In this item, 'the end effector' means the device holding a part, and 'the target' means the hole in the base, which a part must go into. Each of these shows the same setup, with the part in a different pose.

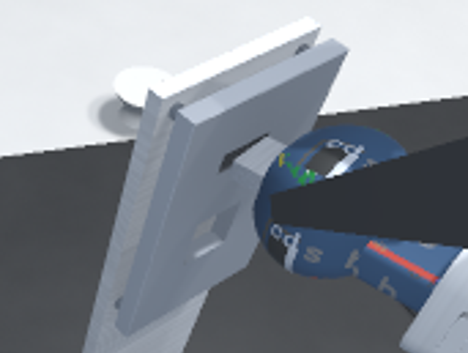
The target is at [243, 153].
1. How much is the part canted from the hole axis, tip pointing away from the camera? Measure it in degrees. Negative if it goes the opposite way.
-4
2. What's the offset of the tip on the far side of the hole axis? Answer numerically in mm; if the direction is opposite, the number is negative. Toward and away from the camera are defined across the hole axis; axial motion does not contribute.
-0.1
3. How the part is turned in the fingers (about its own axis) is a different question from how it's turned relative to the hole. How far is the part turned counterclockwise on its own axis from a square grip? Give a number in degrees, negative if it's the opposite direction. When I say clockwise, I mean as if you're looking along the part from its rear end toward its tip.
18
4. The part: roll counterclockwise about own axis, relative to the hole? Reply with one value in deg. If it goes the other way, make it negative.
-2

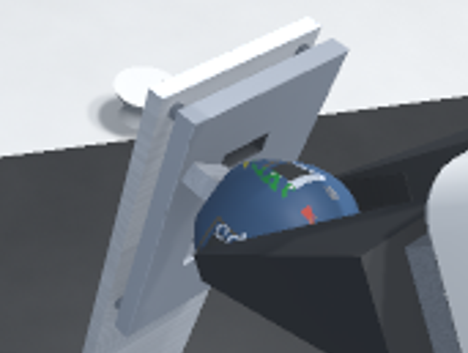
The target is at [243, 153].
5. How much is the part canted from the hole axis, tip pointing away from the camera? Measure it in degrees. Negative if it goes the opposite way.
0
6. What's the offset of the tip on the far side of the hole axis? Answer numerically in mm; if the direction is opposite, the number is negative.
-14.3
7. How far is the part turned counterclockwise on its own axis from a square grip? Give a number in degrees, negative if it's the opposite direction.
-28
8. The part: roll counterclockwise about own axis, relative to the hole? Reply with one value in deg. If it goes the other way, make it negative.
-28

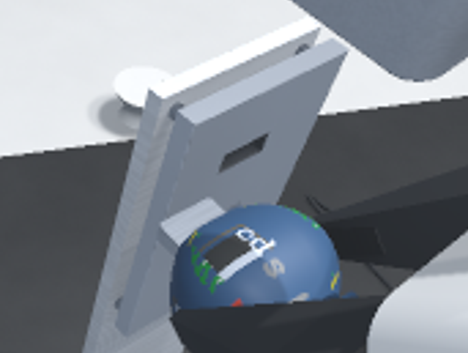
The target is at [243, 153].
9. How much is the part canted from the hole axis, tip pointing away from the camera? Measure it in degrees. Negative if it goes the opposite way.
3
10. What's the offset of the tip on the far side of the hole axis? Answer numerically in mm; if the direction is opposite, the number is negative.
-23.0
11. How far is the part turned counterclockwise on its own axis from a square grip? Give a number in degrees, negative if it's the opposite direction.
0
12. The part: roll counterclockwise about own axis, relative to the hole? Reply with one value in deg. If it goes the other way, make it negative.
6

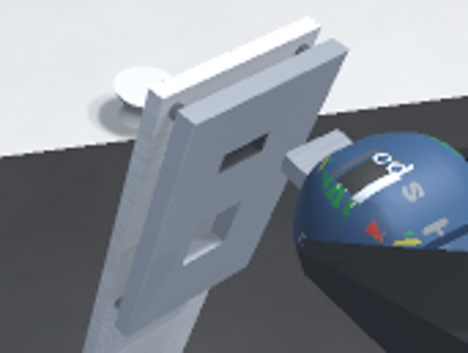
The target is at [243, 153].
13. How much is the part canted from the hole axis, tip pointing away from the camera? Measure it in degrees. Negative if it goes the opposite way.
7
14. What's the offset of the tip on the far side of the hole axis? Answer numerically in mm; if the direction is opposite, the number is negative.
-8.4
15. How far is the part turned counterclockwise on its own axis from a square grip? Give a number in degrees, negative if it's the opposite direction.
-3
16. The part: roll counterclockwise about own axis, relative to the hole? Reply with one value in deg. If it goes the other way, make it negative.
8

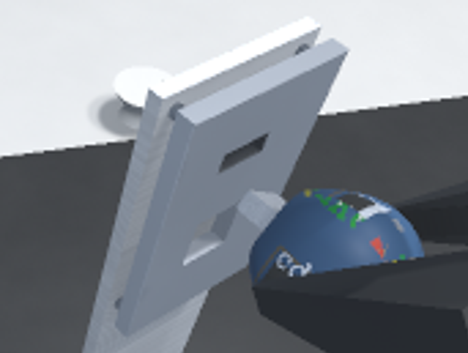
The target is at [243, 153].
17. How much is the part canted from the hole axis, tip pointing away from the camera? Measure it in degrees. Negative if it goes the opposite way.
0
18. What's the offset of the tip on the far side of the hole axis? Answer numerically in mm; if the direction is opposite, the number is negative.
-9.5
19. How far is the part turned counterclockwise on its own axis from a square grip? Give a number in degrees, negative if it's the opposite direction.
-31
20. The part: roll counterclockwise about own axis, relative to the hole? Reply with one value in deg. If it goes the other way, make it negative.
-31

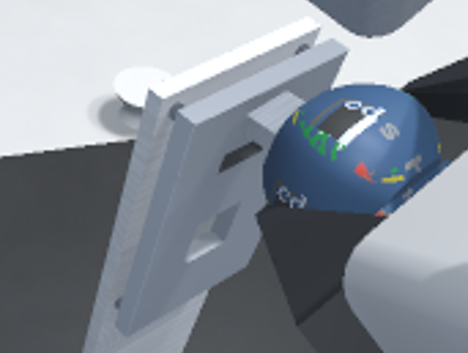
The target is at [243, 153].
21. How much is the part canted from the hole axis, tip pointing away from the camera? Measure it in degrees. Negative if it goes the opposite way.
-3
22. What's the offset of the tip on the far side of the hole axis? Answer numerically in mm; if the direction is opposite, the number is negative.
-10.5
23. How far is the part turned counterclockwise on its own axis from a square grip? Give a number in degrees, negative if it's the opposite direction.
-29
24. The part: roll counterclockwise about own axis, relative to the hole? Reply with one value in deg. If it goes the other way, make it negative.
1

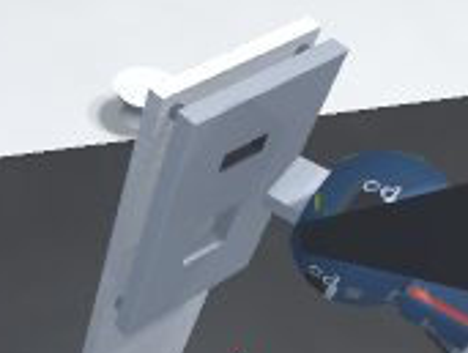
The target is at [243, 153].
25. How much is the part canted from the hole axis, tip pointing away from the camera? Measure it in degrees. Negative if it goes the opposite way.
-11
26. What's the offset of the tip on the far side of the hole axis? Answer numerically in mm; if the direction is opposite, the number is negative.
3.8
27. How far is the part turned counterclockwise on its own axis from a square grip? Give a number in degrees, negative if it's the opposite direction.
26
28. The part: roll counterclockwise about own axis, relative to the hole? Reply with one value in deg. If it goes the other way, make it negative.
11
